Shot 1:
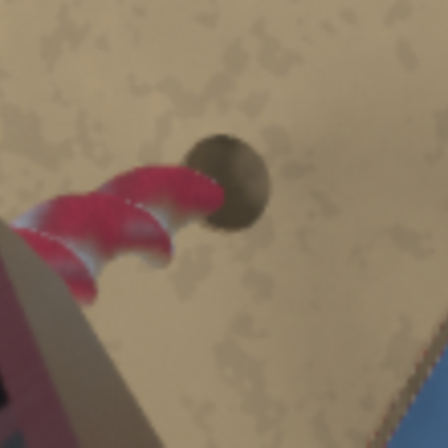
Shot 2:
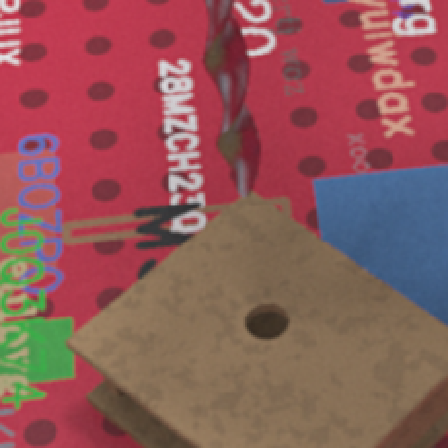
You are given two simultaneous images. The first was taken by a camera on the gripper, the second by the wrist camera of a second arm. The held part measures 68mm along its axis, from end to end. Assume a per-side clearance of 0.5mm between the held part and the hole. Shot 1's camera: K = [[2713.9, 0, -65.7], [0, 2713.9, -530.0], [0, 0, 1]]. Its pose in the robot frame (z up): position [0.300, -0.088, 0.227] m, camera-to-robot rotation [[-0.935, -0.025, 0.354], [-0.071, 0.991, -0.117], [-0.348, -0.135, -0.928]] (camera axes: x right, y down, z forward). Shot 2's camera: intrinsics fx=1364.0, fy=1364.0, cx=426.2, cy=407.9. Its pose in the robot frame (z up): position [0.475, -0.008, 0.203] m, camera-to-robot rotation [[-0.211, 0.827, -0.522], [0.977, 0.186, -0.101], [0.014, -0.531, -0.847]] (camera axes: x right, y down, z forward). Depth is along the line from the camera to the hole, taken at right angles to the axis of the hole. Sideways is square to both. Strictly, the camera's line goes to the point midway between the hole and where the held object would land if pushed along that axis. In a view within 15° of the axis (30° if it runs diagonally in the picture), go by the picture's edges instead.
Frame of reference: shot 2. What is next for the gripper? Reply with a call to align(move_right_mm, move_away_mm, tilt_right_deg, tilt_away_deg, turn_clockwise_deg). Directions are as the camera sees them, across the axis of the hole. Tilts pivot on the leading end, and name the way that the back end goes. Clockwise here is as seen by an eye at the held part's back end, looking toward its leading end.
align(0.5, -4.9, 0, 0, 0)
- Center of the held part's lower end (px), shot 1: (180, 204)
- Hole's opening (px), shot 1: (223, 184)
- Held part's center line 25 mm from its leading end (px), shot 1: (65, 254)
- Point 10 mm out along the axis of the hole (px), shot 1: (189, 199)
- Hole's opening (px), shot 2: (267, 321)
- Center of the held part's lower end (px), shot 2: (243, 180)
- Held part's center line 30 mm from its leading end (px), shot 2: (220, 25)
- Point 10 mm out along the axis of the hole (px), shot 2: (262, 284)
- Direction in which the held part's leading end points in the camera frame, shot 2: [-0.01, 0.53, 0.85]
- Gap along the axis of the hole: 29.1 mm
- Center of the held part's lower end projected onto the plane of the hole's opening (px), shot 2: (261, 298)
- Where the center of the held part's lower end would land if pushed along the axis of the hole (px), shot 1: (281, 159)
